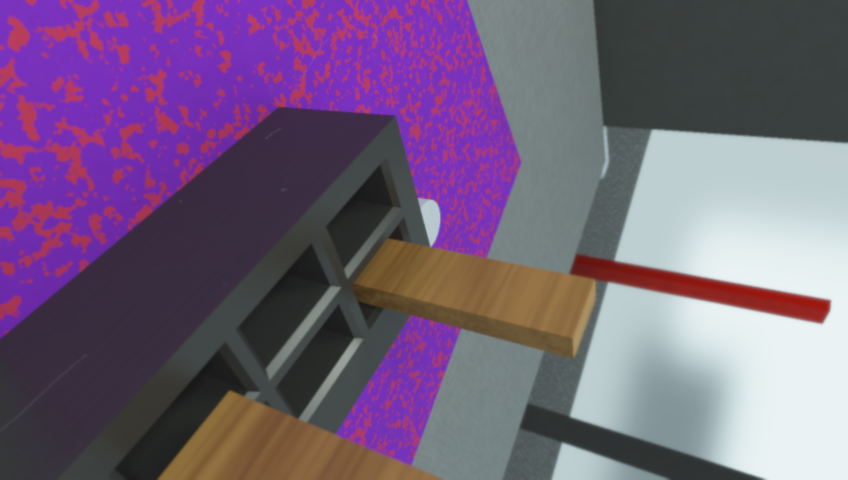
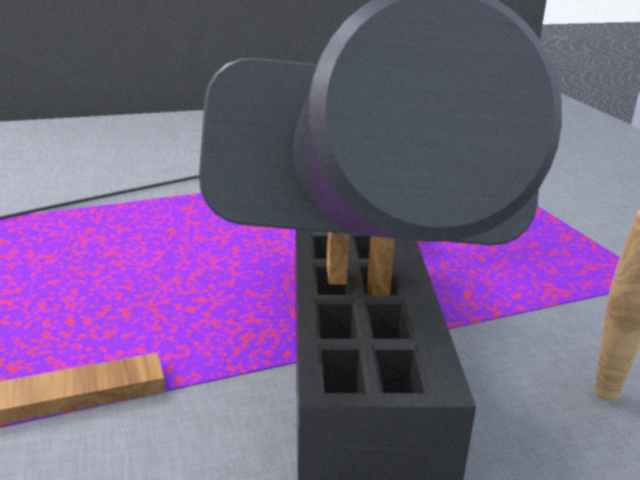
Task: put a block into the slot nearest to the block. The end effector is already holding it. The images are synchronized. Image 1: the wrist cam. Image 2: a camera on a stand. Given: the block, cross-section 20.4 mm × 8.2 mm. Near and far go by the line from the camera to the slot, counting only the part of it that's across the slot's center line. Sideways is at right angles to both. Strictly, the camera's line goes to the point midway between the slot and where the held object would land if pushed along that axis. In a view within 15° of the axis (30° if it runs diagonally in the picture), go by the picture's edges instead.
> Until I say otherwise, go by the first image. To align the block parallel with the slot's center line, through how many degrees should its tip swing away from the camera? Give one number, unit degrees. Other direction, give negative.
0
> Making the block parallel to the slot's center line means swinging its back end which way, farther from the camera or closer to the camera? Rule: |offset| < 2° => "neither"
neither
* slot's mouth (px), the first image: (194,428)
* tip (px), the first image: (204,443)
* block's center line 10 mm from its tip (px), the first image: (239,460)
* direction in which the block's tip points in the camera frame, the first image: [-0.87, -0.17, 0.46]
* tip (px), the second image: (336,273)
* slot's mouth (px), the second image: (332,277)
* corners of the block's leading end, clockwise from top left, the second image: (326,262), (343,263), (346,284), (328,284)
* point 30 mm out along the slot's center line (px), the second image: (335,222)
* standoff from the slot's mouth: 3 mm
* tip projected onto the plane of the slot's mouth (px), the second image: (336,279)
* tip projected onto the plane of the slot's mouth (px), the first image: (193,437)
